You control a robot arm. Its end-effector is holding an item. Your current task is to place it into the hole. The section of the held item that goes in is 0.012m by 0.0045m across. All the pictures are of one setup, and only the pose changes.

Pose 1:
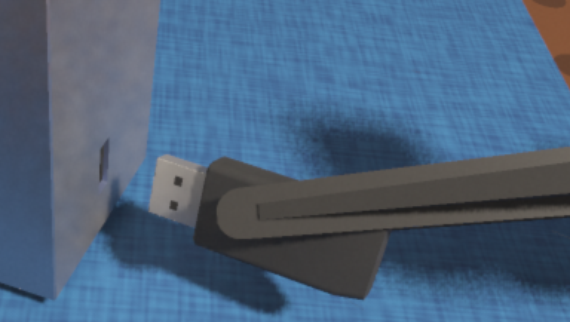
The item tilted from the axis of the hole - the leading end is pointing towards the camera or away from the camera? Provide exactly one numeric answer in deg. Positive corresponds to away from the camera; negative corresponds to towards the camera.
11
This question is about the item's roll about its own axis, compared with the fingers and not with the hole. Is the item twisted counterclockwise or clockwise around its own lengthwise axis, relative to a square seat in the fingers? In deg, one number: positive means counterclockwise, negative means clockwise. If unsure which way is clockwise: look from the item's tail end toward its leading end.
21
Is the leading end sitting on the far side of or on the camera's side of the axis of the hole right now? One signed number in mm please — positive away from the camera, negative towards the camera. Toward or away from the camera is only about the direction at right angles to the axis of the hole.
0.0
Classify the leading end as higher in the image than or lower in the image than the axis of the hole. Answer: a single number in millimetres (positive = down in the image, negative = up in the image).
-0.1
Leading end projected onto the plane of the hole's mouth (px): [104, 166]

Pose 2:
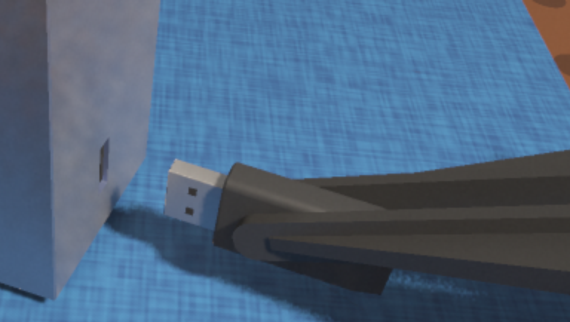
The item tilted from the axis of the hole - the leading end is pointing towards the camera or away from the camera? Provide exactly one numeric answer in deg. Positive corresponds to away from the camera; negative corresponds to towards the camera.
0
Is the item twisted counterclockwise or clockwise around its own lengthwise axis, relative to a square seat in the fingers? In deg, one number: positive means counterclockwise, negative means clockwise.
0
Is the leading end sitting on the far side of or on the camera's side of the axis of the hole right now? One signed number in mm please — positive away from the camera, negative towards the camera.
0.0
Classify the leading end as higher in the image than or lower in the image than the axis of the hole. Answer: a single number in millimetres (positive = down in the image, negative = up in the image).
0.0
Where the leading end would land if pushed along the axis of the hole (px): [103, 166]

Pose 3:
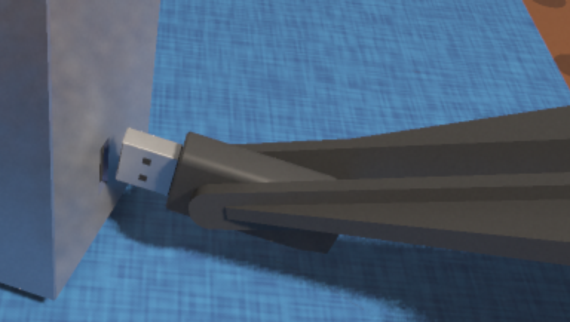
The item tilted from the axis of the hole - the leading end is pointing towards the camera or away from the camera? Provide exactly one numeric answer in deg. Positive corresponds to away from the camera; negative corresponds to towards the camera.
-11
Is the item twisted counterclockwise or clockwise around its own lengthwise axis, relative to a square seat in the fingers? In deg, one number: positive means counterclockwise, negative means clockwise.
10
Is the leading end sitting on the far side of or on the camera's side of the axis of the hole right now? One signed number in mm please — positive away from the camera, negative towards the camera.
-0.7
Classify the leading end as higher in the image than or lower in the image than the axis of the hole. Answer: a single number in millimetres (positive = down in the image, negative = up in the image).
-3.6
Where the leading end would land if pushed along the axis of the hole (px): [107, 149]

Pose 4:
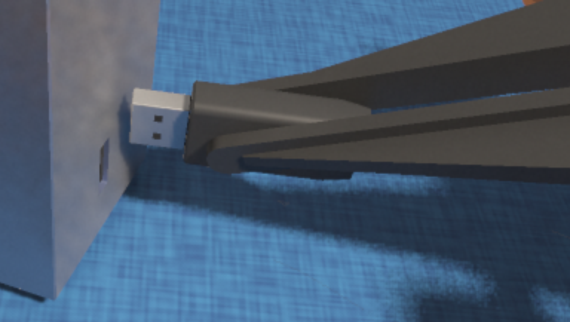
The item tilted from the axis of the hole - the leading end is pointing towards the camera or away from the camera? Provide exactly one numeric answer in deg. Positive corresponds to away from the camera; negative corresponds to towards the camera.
-13
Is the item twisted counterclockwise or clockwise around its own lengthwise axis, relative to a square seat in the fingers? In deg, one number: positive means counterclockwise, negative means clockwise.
-5
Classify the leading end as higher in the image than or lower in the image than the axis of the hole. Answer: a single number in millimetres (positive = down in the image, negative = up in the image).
-11.6
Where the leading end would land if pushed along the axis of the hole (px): [120, 112]

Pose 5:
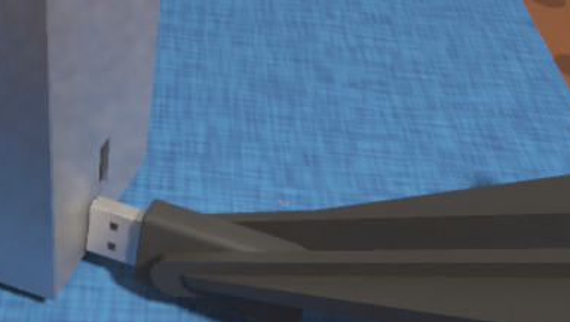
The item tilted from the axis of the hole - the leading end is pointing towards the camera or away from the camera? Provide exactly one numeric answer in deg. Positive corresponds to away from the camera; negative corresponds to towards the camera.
0
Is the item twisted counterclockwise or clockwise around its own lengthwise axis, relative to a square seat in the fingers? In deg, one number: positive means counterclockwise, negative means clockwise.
-7
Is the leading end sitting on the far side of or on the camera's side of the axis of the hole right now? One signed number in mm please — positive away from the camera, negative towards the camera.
1.1
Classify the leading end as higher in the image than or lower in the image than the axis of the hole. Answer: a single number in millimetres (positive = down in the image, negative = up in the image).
12.3
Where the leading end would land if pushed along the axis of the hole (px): [89, 222]

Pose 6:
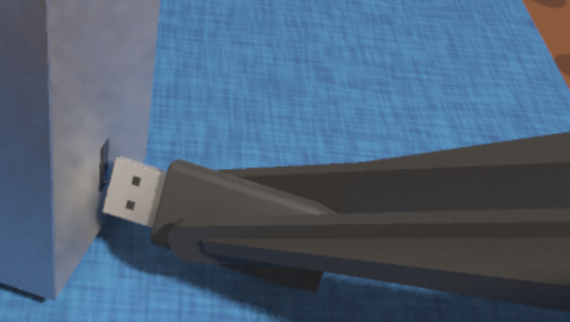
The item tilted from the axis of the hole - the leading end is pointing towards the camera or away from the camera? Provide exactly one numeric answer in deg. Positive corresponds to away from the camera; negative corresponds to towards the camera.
0
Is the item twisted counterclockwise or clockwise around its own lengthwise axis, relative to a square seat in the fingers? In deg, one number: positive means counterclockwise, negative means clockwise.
-29
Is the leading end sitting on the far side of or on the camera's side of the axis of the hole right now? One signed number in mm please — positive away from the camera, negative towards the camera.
2.4
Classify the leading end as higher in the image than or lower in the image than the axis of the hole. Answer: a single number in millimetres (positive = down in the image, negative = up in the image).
3.1
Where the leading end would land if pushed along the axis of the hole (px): [103, 181]

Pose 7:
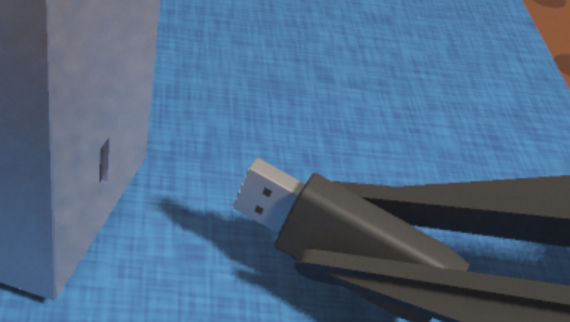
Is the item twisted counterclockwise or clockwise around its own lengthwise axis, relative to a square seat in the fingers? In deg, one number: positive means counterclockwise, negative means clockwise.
-26
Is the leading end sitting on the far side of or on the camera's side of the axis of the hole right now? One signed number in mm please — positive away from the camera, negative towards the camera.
6.4
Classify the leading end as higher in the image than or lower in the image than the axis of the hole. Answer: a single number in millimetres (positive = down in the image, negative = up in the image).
-5.6
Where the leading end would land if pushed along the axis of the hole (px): [119, 143]

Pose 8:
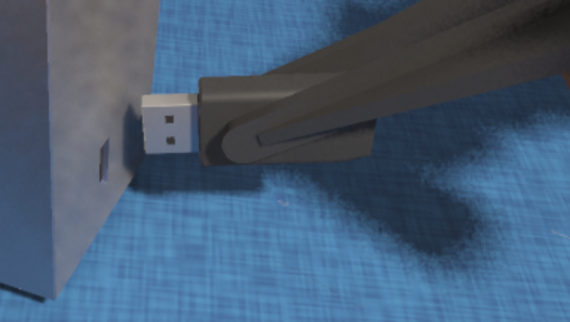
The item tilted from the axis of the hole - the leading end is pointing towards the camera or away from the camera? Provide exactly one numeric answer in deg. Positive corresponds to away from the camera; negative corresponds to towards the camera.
-11
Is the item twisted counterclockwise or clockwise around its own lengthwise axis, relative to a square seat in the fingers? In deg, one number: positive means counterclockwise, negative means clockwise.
0
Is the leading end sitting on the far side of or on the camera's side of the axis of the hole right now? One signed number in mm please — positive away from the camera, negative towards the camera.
4.7
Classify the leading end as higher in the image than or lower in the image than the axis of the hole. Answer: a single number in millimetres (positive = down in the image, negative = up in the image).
-10.8
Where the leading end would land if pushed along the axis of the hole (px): [123, 118]
